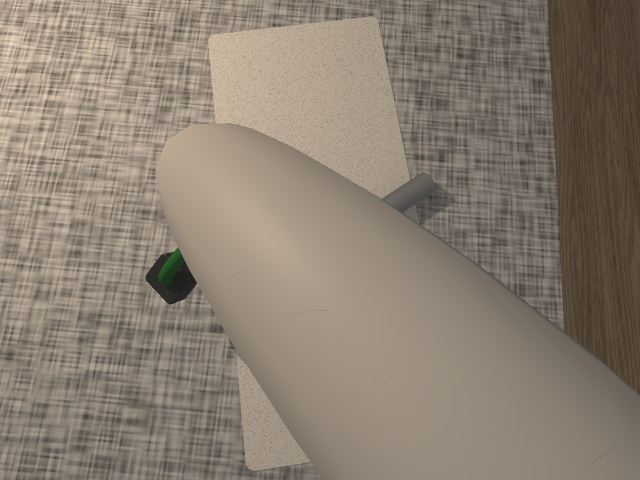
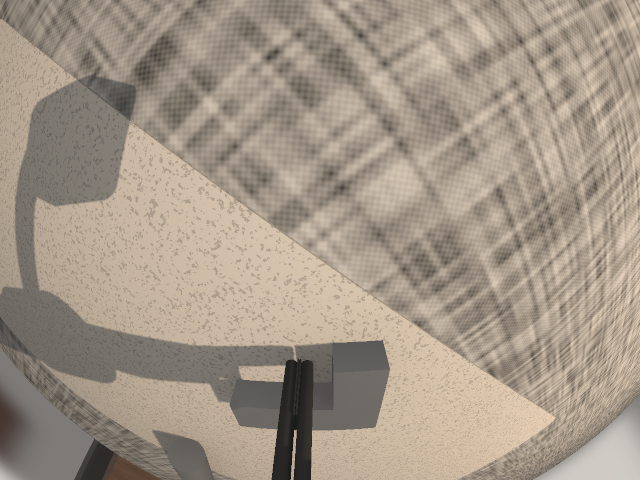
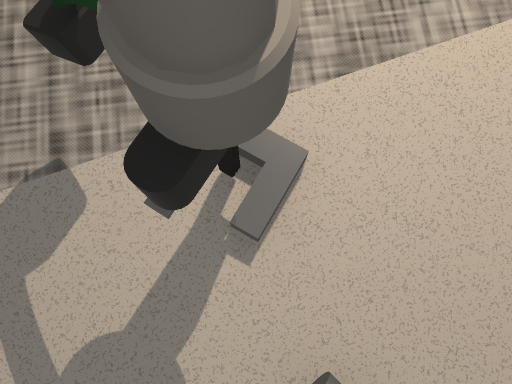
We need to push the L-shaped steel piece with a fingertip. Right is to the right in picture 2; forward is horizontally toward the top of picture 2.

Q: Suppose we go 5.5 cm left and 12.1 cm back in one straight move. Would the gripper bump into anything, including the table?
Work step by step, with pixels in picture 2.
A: Path of the gripper's tip: (300, 368) to (236, 456)
Height above the table: 0.8 cm to 0.8 cm
After 1.6 cm, a finger hits the L-shaped steel piece at (293, 409).
Answer: Yes.
